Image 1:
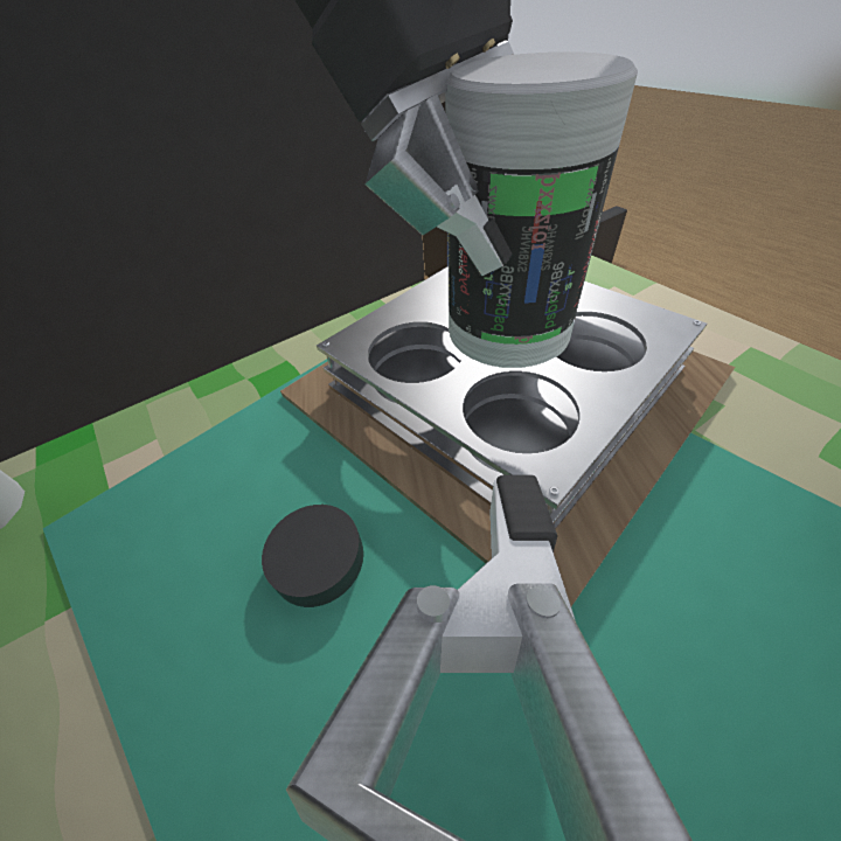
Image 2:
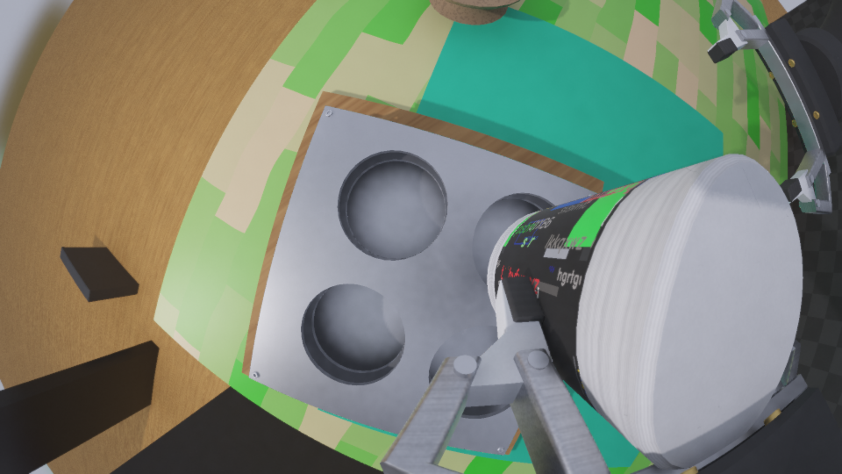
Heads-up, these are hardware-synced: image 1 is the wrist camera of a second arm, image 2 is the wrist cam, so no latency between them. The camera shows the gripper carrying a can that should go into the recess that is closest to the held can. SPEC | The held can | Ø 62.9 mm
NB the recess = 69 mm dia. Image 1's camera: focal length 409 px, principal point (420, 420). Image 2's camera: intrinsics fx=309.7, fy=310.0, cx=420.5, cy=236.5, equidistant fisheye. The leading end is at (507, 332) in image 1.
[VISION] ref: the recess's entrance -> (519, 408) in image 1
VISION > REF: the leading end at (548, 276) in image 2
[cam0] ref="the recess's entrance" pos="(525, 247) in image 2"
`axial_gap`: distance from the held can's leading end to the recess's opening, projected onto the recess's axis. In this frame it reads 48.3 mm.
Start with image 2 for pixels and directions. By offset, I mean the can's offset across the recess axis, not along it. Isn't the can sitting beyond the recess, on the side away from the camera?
No
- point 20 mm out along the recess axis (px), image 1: (524, 383)
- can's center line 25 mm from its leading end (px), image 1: (512, 289)
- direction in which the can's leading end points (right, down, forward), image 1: [0.06, 0.67, 0.74]
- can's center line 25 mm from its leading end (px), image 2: (572, 281)
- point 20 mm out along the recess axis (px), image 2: (536, 247)
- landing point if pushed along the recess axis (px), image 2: (518, 268)
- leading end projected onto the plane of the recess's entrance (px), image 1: (500, 397)

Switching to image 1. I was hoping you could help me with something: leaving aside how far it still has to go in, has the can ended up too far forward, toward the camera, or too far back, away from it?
back

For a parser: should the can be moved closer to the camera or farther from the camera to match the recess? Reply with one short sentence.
It should be moved closer to the camera.
